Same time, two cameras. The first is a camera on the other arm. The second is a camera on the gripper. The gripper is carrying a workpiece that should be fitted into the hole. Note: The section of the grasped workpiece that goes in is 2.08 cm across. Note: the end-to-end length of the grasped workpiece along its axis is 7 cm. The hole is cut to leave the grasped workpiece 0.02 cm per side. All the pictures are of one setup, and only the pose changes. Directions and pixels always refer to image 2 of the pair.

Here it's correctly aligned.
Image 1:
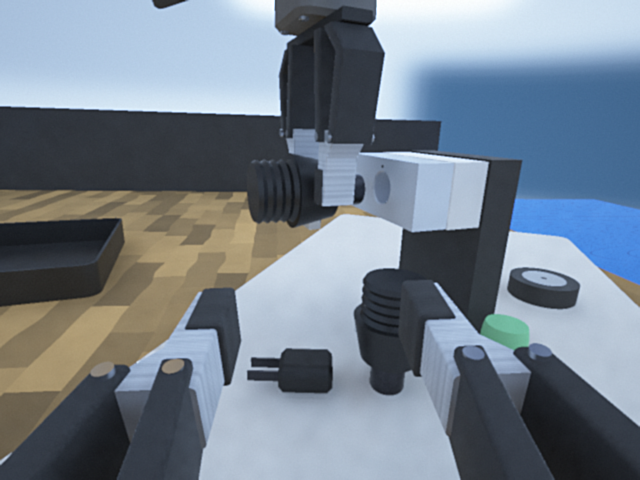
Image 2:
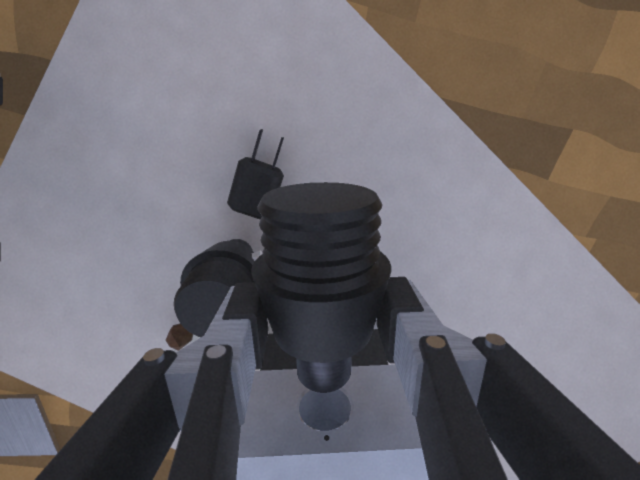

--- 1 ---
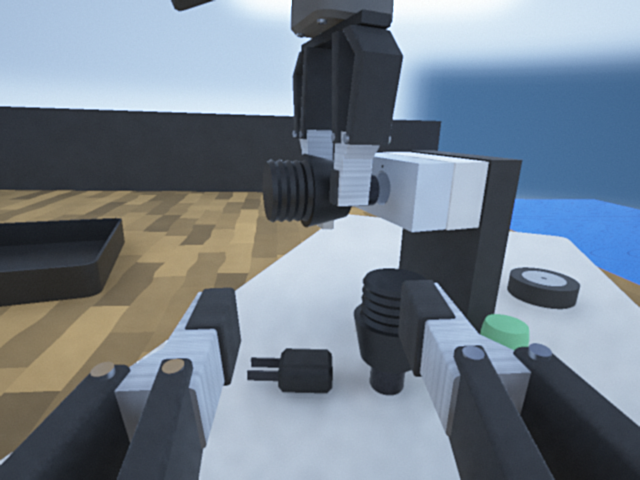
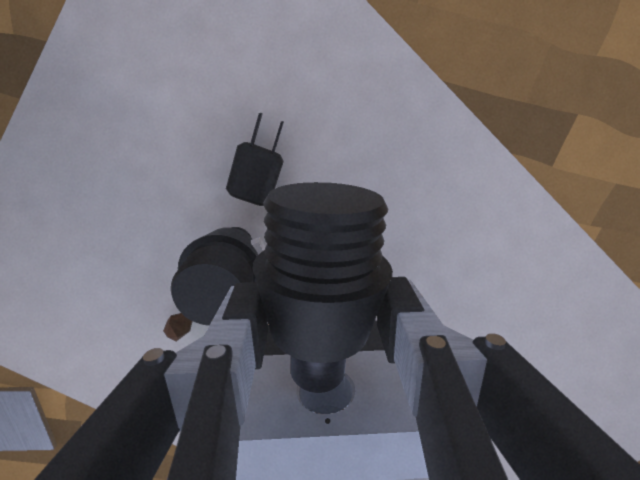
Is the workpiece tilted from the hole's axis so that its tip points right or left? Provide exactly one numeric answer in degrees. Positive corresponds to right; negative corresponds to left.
-4
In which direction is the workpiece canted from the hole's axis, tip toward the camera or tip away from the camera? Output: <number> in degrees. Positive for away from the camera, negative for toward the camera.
0
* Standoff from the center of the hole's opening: 8.2 mm

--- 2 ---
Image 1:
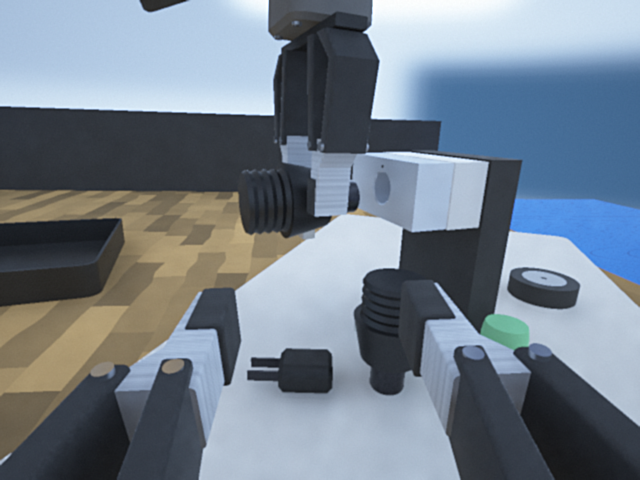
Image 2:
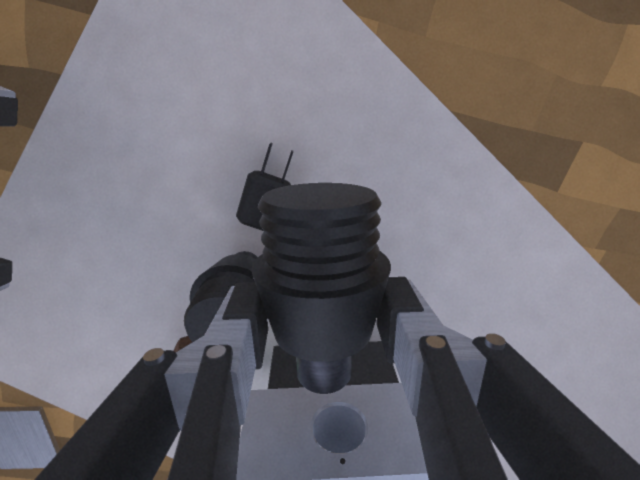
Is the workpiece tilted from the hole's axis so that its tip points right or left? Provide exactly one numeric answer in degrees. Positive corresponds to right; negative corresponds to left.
0
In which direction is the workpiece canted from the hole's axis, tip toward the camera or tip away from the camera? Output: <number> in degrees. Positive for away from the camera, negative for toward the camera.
-1
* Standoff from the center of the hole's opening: 23.8 mm

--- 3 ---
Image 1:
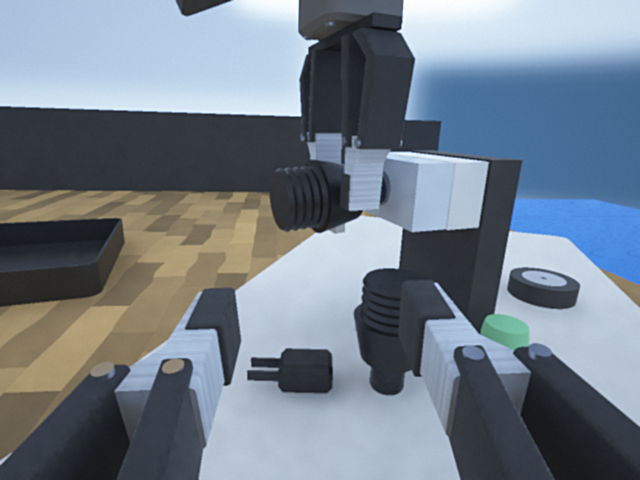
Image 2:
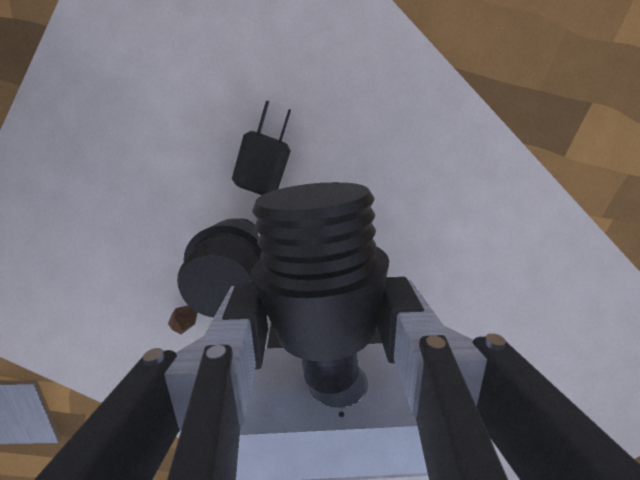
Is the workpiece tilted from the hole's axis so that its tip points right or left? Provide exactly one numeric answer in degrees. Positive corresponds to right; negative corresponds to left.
4
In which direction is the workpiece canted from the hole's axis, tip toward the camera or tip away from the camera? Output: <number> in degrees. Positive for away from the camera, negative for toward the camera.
-3
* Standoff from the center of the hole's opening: 3.7 mm

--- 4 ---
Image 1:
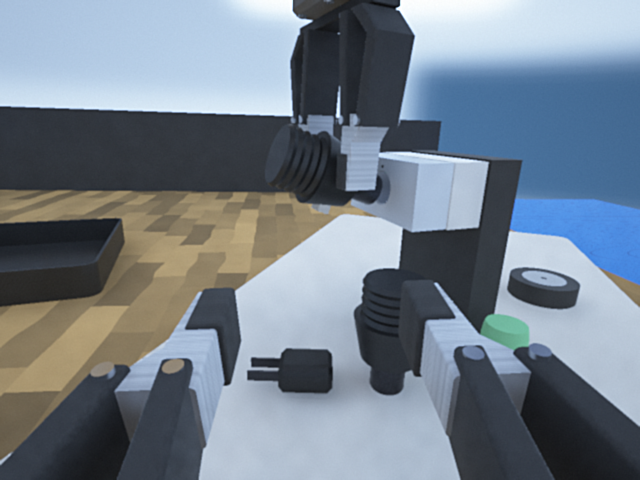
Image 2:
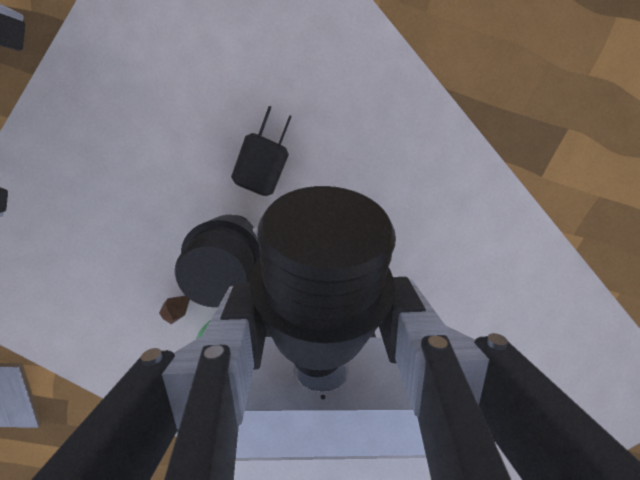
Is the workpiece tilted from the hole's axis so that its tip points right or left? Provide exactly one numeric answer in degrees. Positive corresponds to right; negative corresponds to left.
-1
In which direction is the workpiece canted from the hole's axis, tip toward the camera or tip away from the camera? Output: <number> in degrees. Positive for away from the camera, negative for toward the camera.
20
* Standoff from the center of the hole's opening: 7.3 mm

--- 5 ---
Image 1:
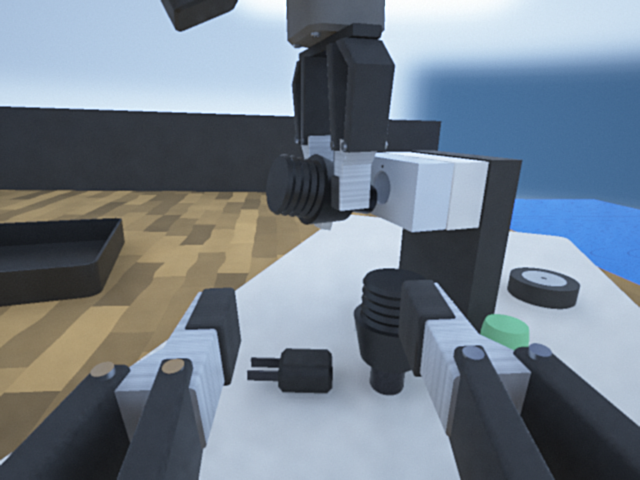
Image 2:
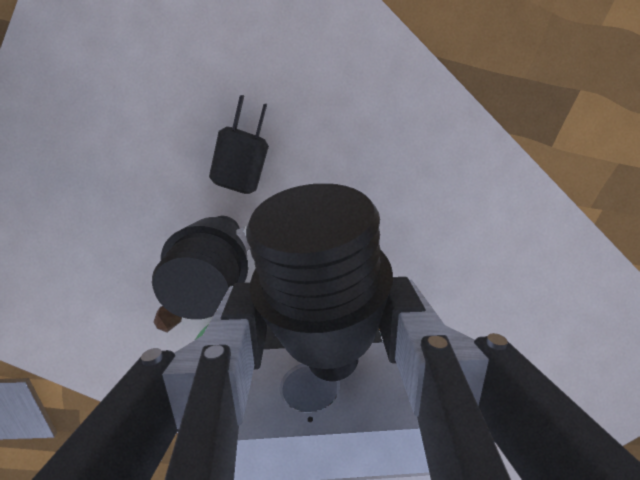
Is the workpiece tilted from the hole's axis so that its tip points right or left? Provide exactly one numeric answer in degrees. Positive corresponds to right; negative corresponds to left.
4
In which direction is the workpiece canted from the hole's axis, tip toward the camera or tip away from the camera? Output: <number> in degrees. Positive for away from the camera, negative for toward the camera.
11
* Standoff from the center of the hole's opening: 3.3 mm
